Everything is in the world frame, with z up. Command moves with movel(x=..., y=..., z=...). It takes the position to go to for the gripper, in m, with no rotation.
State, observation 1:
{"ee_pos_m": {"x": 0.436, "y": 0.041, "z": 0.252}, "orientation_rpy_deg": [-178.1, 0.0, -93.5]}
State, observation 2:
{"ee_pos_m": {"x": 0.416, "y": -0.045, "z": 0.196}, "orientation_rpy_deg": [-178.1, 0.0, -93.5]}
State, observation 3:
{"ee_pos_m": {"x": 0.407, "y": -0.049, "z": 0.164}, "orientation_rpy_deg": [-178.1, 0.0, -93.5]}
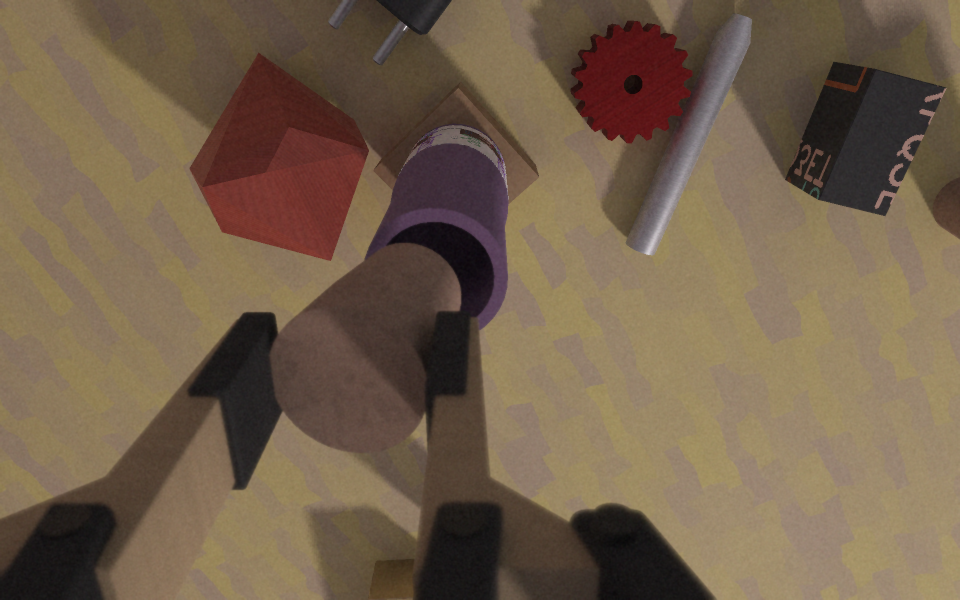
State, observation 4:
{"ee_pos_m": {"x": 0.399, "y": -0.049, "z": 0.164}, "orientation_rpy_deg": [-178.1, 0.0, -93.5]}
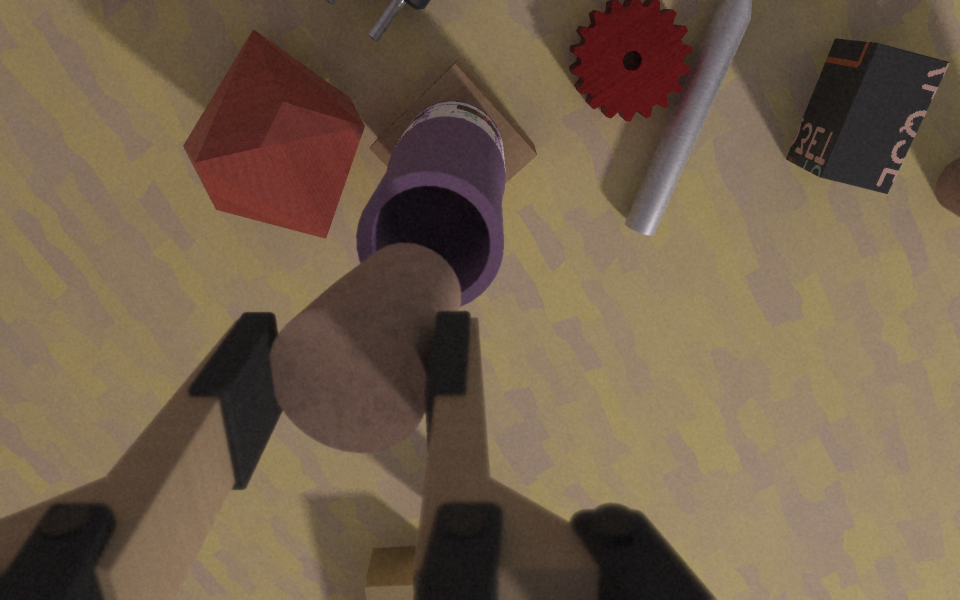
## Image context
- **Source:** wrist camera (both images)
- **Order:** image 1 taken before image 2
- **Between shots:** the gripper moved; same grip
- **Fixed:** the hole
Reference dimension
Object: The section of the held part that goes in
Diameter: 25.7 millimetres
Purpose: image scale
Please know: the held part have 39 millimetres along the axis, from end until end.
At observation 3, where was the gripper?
{"x": 0.407, "y": -0.049, "z": 0.164}
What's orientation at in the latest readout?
[-178.1, 0.0, -93.5]
